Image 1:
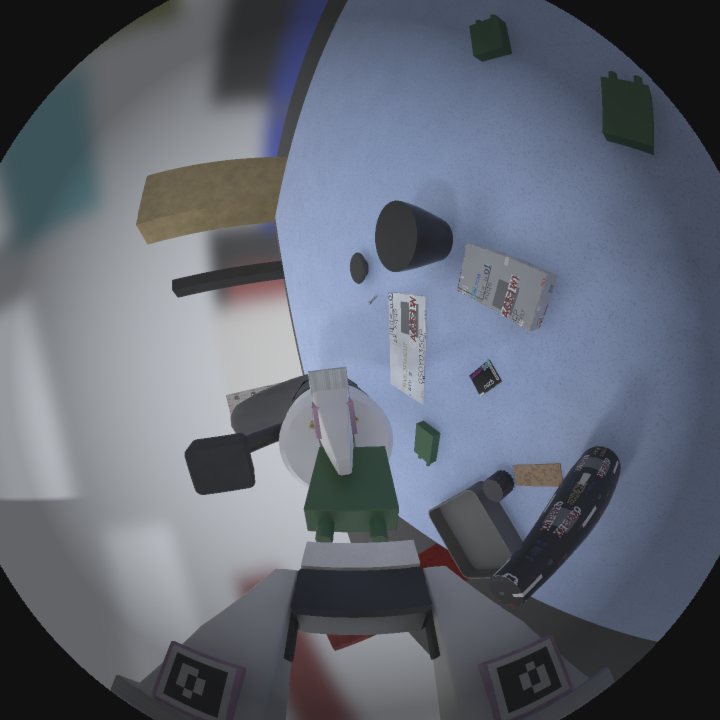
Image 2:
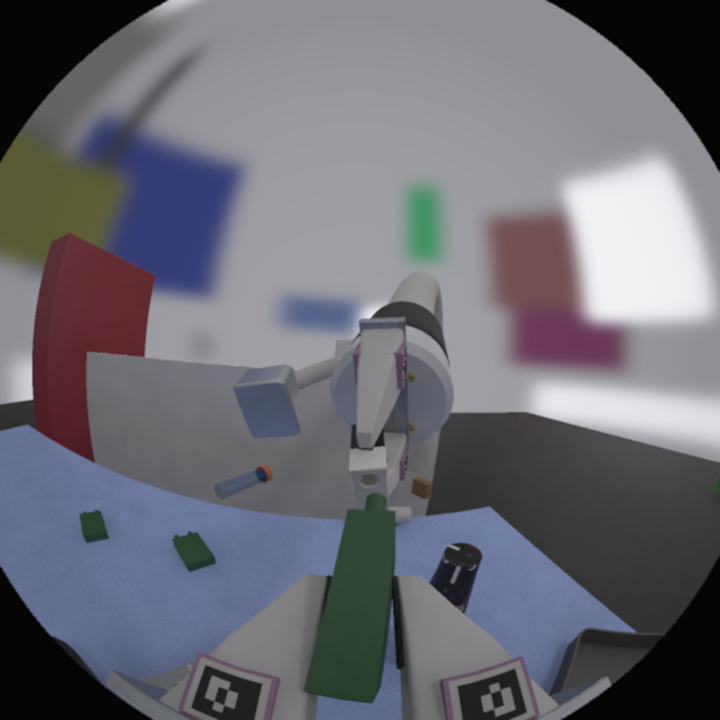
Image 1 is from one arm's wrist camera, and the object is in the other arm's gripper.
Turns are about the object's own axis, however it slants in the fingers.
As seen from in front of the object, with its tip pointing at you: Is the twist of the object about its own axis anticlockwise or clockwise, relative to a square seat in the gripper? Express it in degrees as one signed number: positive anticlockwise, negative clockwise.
-6

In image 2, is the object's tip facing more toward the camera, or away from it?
away

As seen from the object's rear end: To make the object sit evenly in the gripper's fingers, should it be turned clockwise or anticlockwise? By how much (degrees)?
clockwise, 6 deg

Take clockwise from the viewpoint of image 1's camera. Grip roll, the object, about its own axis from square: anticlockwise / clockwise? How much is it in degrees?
clockwise, 6 deg

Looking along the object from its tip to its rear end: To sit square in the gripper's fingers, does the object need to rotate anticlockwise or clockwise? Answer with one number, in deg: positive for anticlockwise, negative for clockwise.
6
